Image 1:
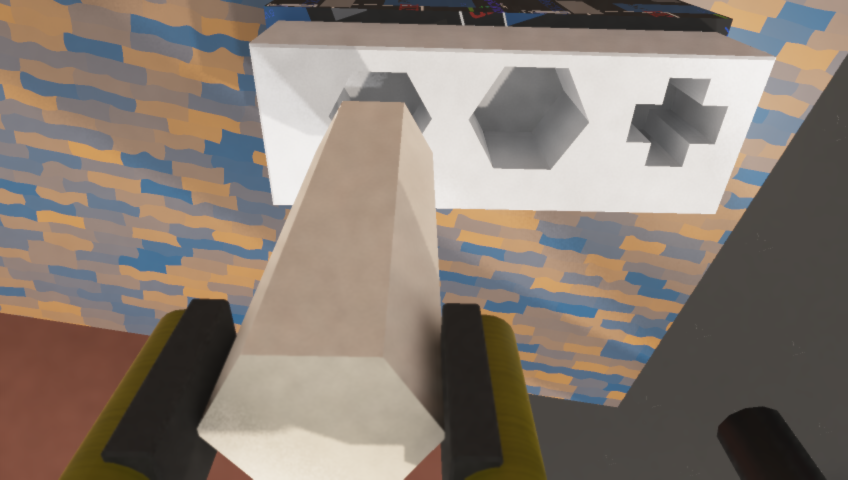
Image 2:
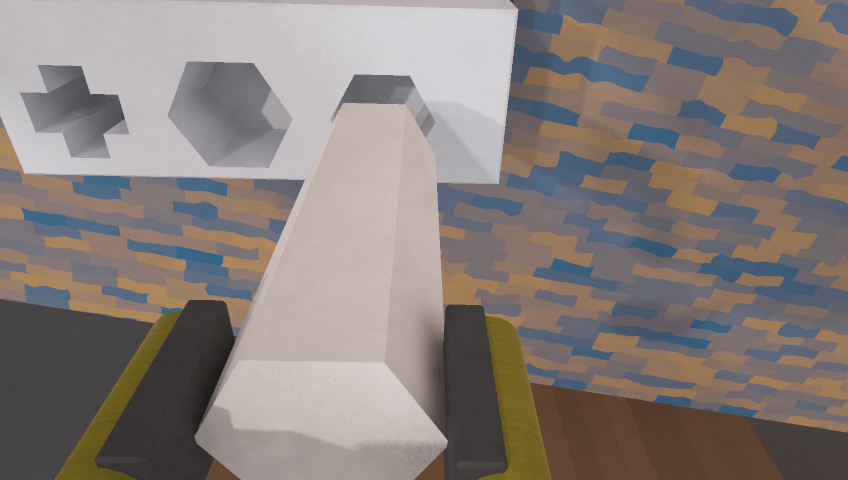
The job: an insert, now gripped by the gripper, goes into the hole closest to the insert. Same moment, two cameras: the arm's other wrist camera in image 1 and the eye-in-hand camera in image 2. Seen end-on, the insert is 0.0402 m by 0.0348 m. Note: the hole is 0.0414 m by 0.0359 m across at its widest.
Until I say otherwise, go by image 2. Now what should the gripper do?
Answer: It's lined up and straight, so slide it straight in.
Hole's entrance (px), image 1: (380, 117)
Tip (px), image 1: (374, 151)
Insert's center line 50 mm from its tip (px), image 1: (360, 226)
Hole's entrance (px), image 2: (382, 121)
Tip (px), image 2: (376, 154)
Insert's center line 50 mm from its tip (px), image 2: (361, 231)
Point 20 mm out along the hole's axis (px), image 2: (379, 140)
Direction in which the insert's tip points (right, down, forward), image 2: [0.00, -0.54, 0.84]
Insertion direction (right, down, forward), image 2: [0.00, -0.54, 0.84]
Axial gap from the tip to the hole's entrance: 33.3 mm
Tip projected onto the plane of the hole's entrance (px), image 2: (382, 120)
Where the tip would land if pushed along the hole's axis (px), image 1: (380, 118)
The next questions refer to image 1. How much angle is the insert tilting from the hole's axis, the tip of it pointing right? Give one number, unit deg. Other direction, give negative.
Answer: 0
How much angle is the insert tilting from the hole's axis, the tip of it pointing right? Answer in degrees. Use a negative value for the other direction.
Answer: 0
